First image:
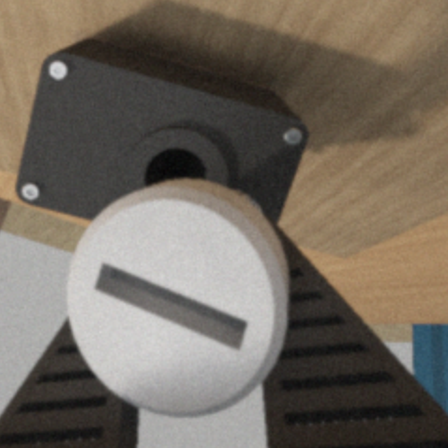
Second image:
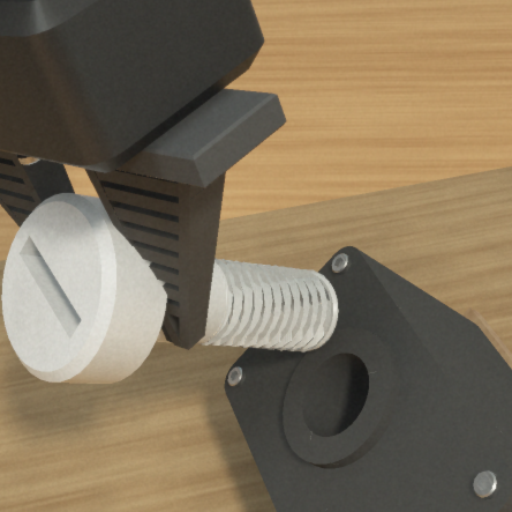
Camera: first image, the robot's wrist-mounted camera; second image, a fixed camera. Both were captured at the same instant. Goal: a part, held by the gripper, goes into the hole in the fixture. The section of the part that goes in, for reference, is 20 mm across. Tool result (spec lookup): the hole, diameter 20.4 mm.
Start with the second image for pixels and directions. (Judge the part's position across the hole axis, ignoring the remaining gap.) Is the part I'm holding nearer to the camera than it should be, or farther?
It's farther than it should be.

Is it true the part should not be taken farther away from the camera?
Yes

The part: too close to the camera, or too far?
Too far

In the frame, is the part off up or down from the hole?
up

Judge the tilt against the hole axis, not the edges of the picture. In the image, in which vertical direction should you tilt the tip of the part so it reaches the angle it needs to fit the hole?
Down

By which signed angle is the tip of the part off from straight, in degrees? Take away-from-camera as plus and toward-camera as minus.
+12.3°

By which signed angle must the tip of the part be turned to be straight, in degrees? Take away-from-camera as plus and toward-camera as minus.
-12.3°

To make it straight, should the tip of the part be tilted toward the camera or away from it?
The tip should be tilted 12.3° toward the camera.
